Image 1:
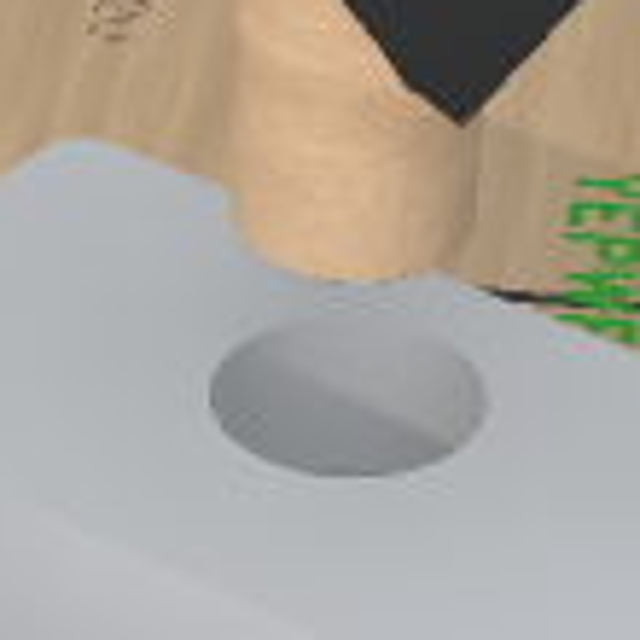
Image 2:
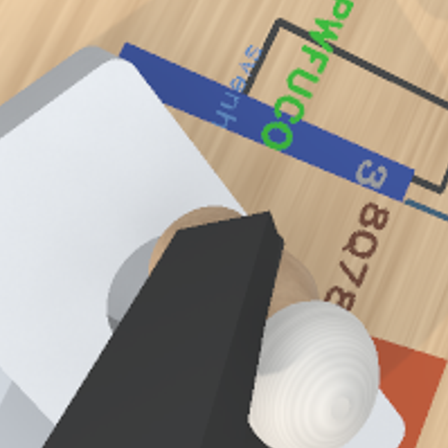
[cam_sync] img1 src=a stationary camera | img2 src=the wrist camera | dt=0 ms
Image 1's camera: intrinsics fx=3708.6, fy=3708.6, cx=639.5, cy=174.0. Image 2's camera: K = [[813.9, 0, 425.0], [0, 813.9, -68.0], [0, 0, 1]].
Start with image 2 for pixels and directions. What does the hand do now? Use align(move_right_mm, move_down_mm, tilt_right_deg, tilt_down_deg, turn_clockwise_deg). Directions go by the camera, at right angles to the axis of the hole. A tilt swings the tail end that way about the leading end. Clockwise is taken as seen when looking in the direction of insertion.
align(-3.3, 8.6, 0, 0, 0)
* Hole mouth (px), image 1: (348, 395)
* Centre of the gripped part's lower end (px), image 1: (354, 218)
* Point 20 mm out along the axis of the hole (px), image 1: (357, 185)
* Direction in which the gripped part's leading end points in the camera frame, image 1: [-0.08, 0.85, 0.53]
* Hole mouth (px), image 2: (169, 293)
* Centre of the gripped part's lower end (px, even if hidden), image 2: (204, 262)
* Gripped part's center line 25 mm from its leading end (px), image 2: (252, 313)
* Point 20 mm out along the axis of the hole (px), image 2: (200, 335)
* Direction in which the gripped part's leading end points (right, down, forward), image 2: [-0.52, 0.03, 0.85]
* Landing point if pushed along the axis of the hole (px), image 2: (187, 243)
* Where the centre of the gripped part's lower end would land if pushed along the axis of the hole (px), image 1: (349, 330)
